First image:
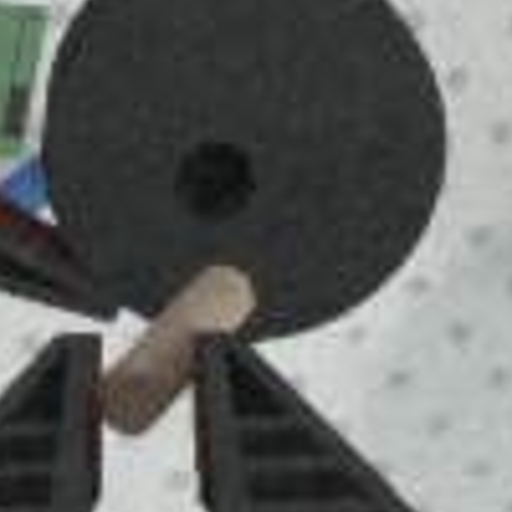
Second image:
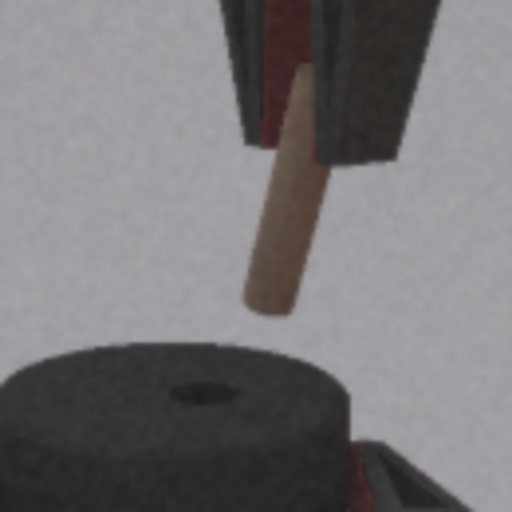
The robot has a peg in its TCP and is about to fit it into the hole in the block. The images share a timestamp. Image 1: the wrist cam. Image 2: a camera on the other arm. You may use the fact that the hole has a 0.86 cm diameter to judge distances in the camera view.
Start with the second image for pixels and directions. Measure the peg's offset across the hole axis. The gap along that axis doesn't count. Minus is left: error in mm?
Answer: 8 mm

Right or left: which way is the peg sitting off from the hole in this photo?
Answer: right

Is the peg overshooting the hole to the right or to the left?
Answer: right

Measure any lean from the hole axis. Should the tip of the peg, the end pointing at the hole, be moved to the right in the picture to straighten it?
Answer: Yes

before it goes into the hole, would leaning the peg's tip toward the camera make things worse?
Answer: no

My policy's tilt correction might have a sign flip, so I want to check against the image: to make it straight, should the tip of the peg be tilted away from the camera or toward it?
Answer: The tip should be tilted toward the camera.

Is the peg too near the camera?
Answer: No

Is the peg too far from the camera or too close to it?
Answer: Too far from the camera, by 6 mm.
